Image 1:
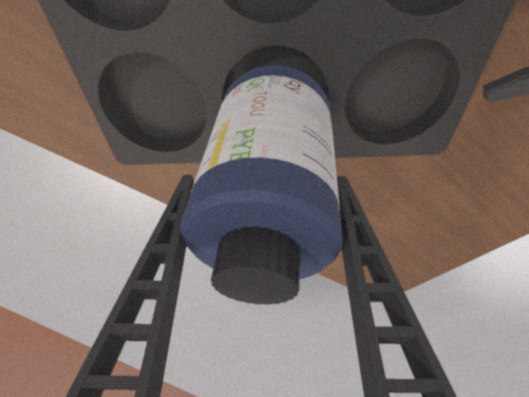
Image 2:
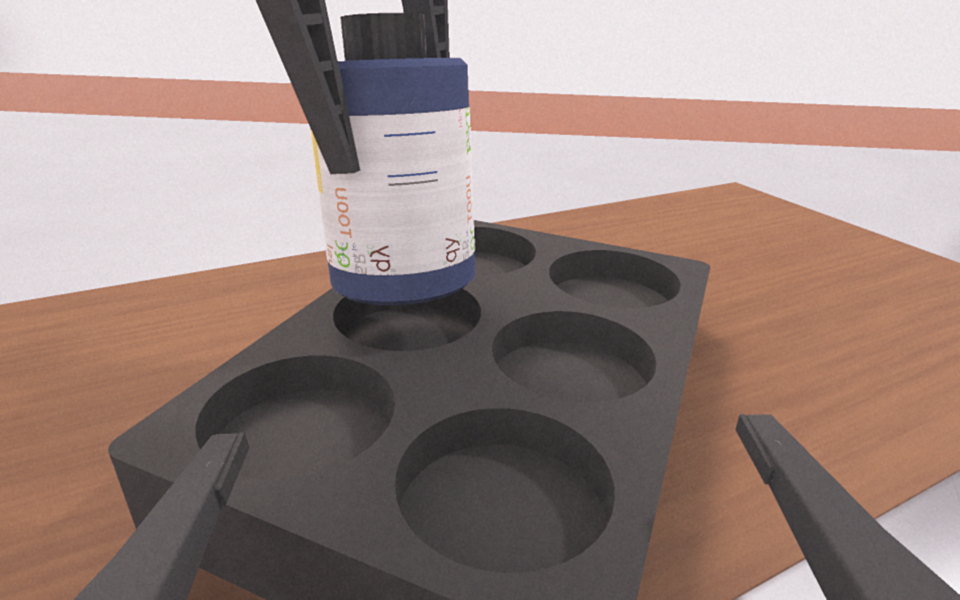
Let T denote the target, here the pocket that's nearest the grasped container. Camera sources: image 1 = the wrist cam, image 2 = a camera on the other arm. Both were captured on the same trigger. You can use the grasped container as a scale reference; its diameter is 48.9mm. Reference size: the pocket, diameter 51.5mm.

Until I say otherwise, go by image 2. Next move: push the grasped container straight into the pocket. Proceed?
Not yet. Tilt the grasped container's tail end 2 degrees right and 8 degrees closer to the camera, pivoting on its leading end. Then push it straight in.
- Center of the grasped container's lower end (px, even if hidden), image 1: [275, 116]
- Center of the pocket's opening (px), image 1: [274, 103]
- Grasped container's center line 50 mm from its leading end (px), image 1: [265, 199]
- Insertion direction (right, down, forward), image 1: [0.01, -0.69, 0.73]
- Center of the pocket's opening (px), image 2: [407, 310]
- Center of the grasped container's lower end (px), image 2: [404, 280]
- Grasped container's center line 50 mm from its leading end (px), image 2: [391, 129]
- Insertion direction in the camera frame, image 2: [-0.03, 0.88, 0.48]
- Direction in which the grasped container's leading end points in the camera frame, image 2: [0.03, 0.93, 0.36]
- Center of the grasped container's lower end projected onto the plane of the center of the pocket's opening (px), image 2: [405, 309]
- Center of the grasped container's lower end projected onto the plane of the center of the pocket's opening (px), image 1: [275, 105]
